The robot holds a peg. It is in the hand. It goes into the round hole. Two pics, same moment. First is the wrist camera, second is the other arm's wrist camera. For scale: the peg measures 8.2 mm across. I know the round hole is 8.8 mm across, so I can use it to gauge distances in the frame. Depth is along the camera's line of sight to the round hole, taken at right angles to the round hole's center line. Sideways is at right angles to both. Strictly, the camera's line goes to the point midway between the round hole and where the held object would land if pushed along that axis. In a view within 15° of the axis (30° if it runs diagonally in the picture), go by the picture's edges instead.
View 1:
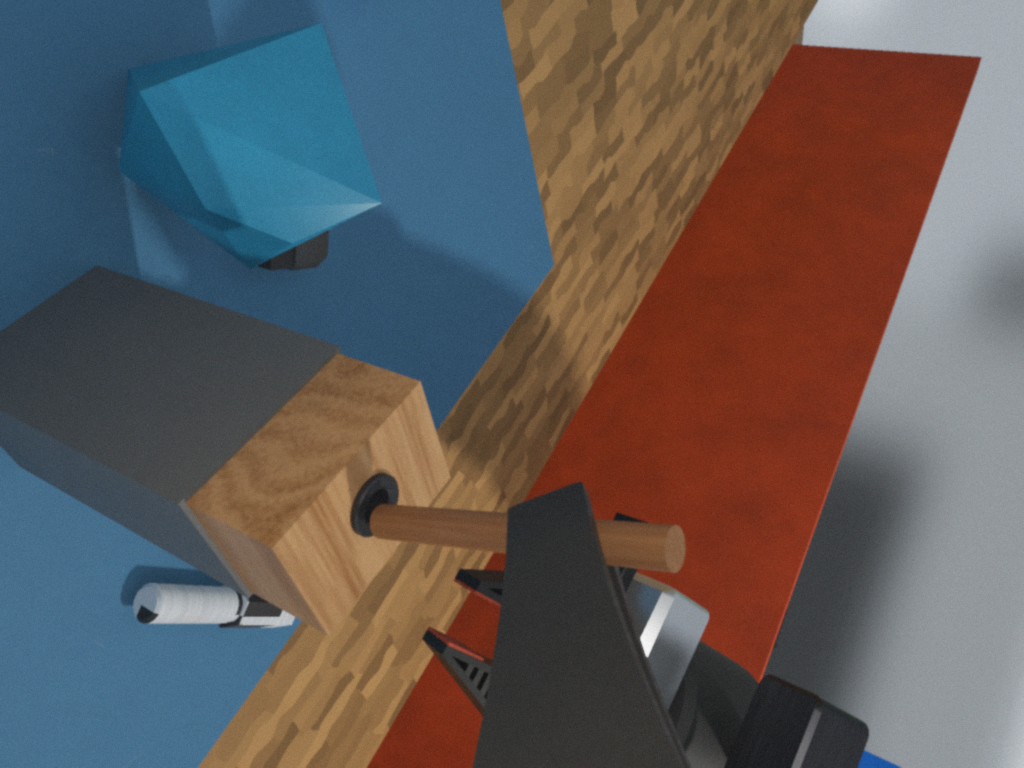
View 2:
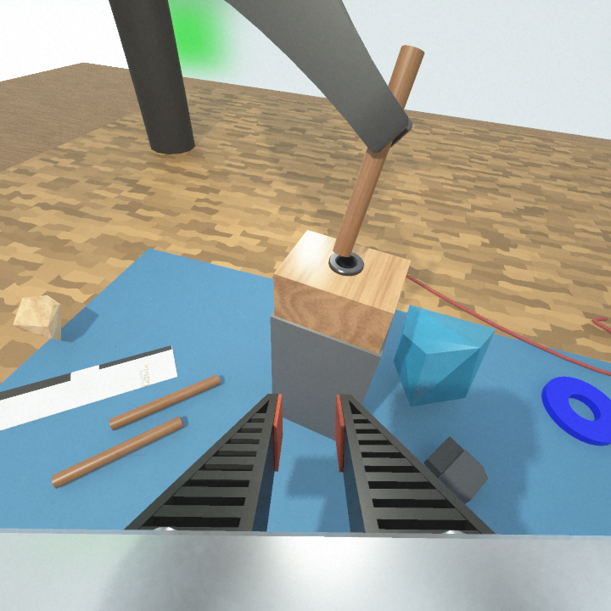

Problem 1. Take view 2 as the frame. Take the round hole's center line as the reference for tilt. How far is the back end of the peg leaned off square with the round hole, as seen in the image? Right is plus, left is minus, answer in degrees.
9°
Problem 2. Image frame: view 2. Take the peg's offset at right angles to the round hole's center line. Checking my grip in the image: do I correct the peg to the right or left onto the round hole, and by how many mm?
Right, 3 mm
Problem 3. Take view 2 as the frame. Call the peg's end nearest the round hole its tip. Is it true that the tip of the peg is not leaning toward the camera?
No
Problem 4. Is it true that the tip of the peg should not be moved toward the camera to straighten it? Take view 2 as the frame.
Yes
